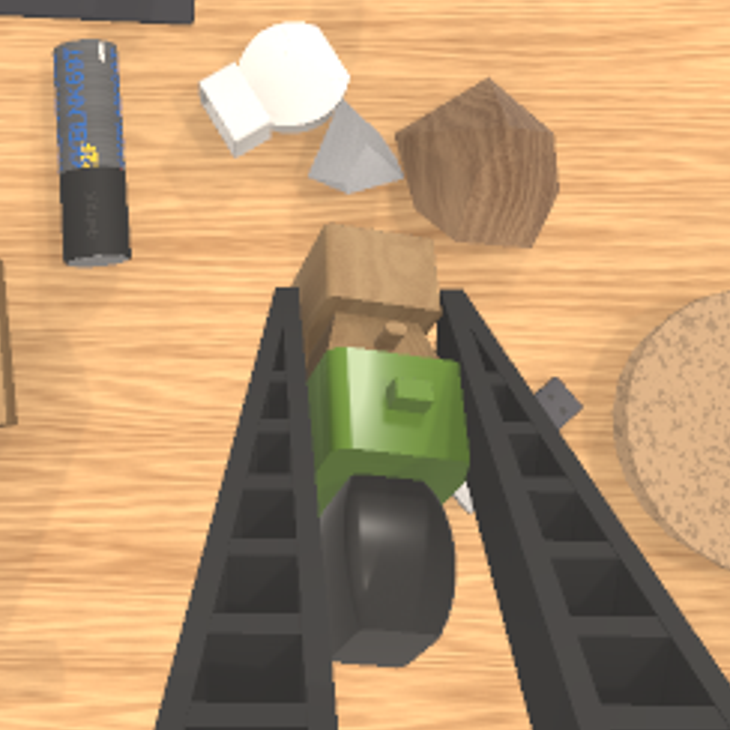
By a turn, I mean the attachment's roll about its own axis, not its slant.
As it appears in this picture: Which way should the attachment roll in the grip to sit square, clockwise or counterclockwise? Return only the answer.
counterclockwise
